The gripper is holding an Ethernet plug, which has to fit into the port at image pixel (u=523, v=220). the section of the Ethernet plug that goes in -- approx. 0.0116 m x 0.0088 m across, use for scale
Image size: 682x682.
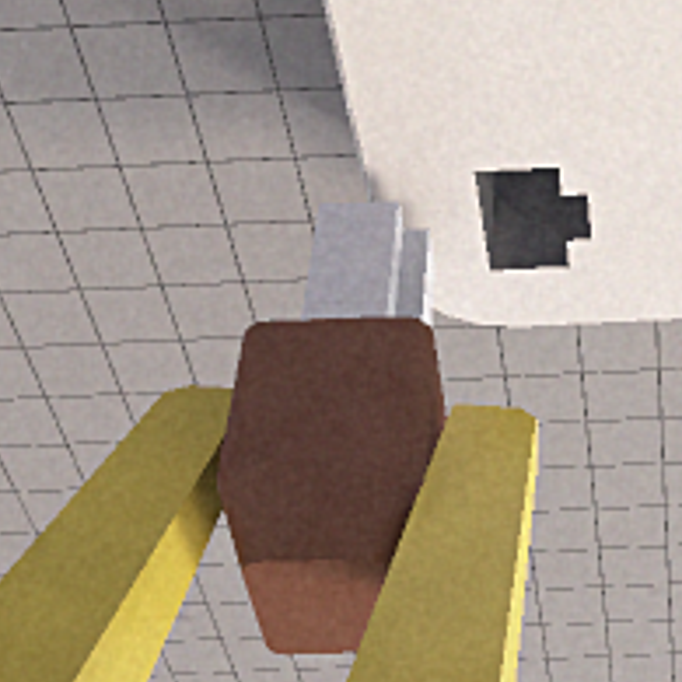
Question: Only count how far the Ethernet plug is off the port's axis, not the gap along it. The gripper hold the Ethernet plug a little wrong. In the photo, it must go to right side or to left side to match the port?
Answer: Right side

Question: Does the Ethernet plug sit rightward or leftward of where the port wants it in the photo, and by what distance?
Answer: Leftward, 13.0 mm

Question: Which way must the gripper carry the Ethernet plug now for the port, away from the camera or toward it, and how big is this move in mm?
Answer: Toward the camera, 2.5 mm.
